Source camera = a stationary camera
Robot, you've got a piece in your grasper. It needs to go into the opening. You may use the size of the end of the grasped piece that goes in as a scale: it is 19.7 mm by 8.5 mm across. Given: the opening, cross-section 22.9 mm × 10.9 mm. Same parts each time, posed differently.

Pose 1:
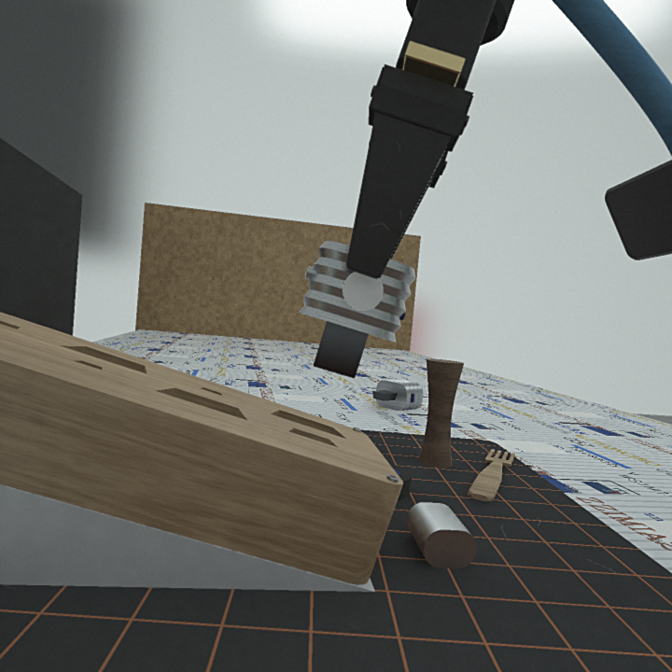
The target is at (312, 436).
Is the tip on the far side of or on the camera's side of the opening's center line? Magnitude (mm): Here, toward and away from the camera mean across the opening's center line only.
Far side, 7.8 mm
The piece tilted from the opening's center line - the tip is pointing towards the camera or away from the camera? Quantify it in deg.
0°

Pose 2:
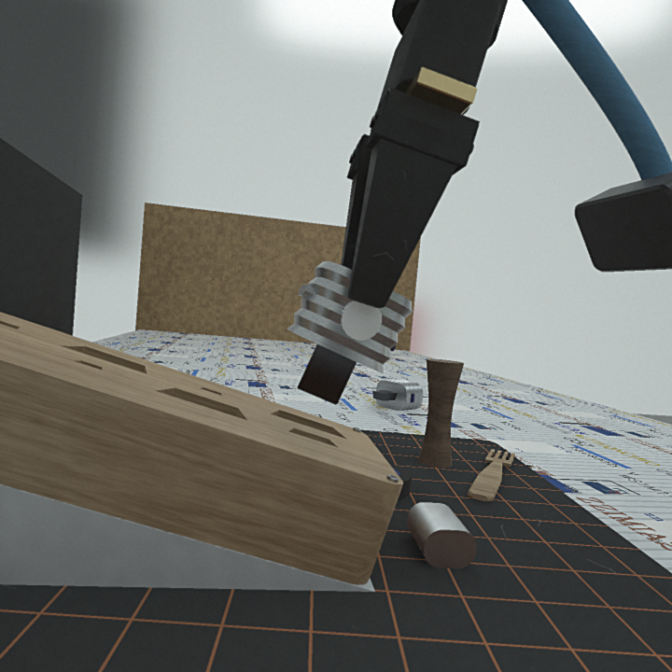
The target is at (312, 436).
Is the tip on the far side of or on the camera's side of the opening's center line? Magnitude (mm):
Camera's side, 0.7 mm
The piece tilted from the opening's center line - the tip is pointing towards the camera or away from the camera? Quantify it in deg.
Towards, 1°

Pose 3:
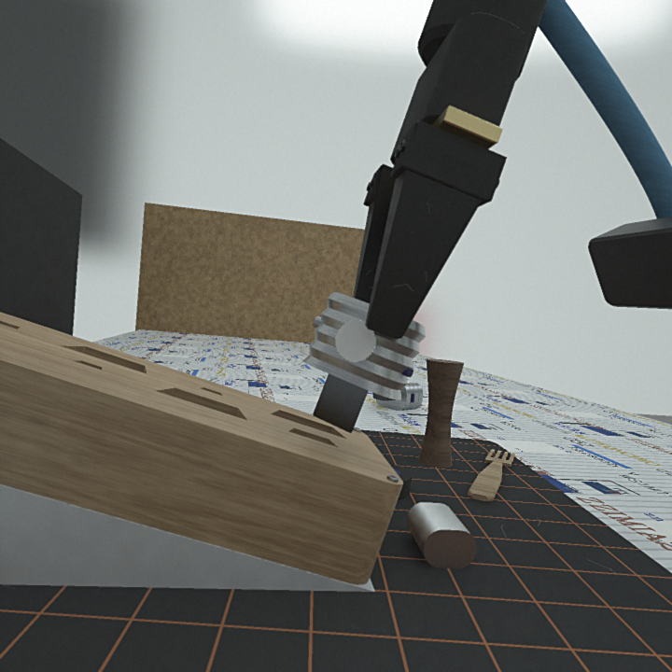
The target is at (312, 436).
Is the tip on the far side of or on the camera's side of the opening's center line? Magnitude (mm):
Far side, 1.8 mm
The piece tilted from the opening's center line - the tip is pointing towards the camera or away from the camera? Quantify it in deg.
0°

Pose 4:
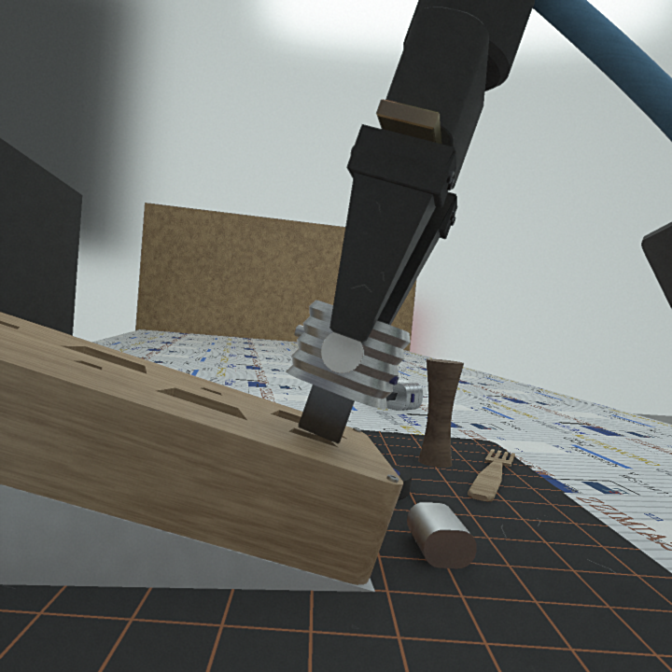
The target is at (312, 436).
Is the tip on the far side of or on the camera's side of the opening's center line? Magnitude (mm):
Camera's side, 2.6 mm
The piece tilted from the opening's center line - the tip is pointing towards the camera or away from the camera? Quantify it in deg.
Away, 1°

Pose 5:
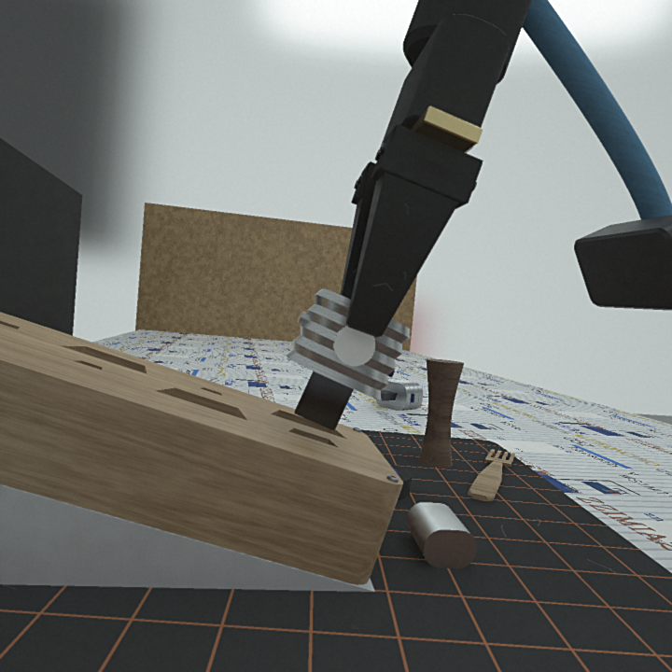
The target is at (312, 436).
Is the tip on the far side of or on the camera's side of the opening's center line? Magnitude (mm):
Far side, 2.0 mm
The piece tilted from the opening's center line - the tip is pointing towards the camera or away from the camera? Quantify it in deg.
Towards, 1°

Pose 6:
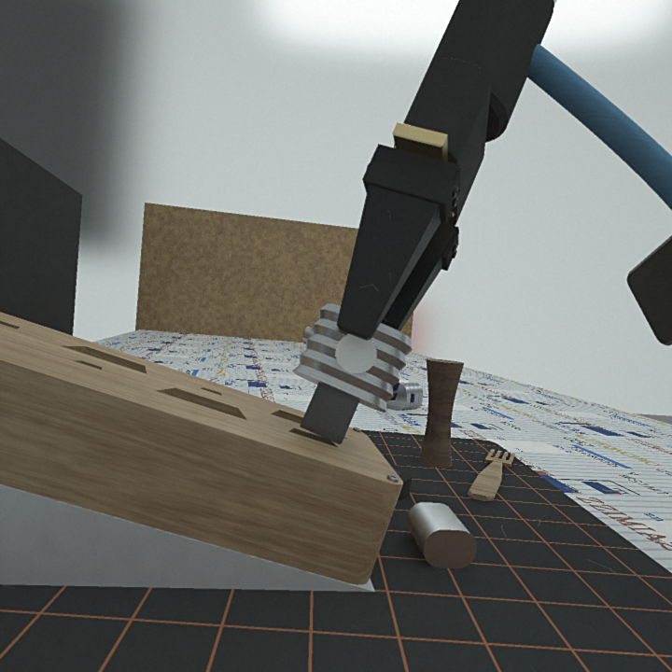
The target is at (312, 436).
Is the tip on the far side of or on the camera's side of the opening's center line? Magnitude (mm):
Far side, 0.7 mm
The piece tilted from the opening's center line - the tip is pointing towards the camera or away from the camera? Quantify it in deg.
Towards, 10°

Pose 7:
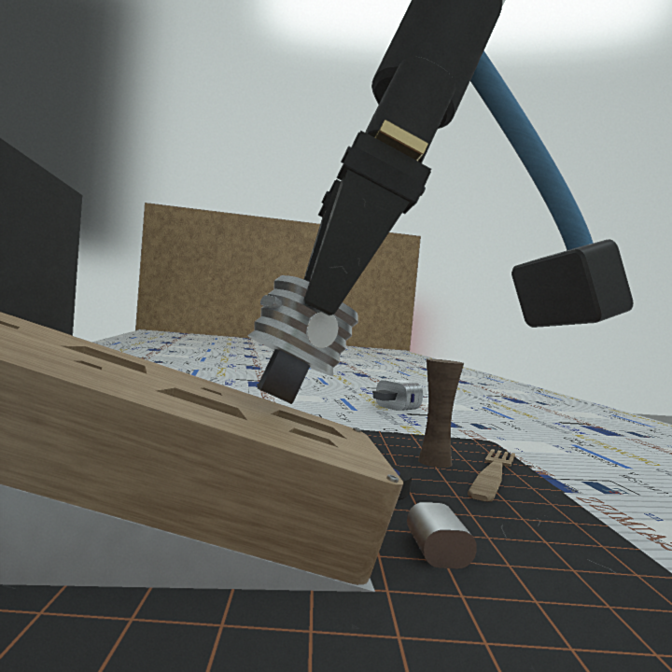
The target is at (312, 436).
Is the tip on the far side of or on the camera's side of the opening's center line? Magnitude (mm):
Far side, 24.0 mm
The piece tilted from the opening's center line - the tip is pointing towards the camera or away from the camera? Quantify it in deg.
Towards, 8°

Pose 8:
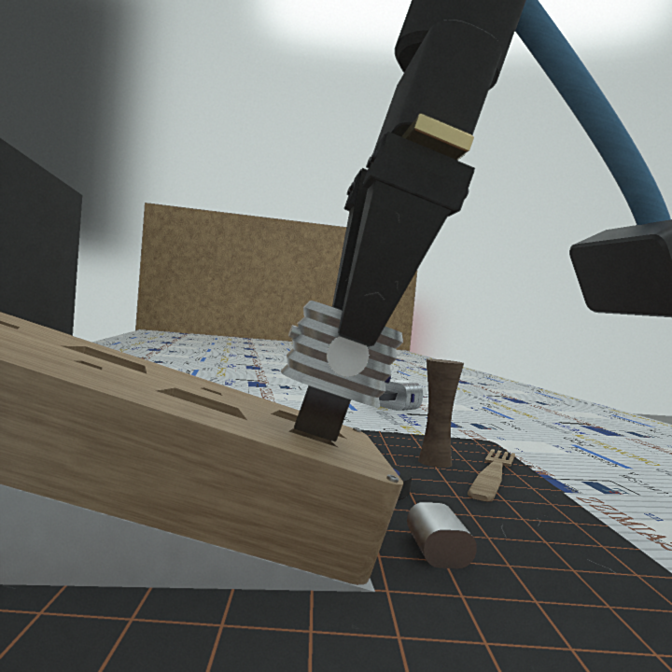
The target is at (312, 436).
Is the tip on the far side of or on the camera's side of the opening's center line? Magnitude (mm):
0.0 mm
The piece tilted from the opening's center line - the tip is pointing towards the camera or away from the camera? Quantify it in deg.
0°
